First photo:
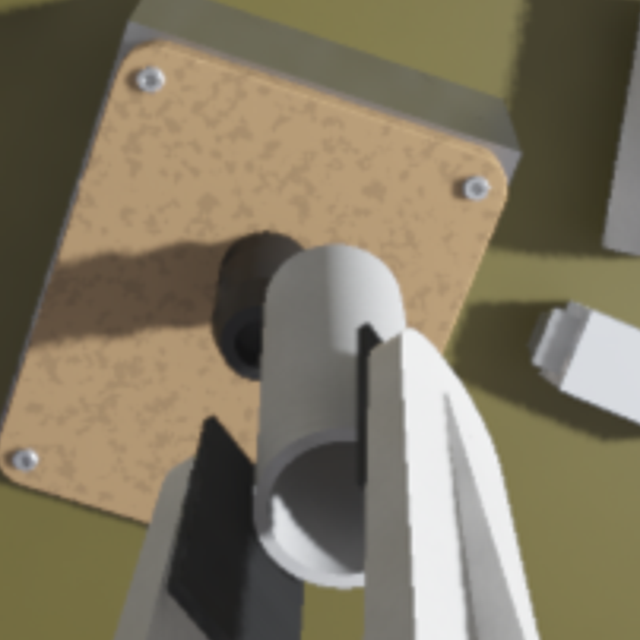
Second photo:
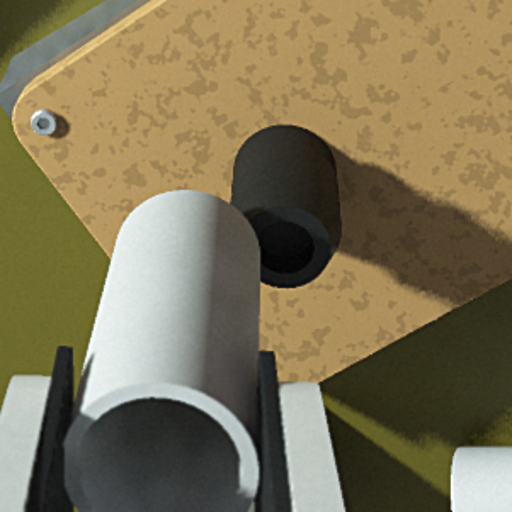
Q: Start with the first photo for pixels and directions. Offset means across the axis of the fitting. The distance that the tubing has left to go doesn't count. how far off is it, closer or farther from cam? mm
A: closer, 7.6 mm

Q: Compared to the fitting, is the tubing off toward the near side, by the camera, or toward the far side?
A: Toward the near side, 7.6 mm.

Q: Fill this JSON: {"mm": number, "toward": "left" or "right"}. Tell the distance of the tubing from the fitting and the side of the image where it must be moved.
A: {"mm": 10.1, "toward": "left"}

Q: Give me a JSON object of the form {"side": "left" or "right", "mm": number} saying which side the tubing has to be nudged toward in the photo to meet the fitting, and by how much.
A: {"side": "left", "mm": 10.1}
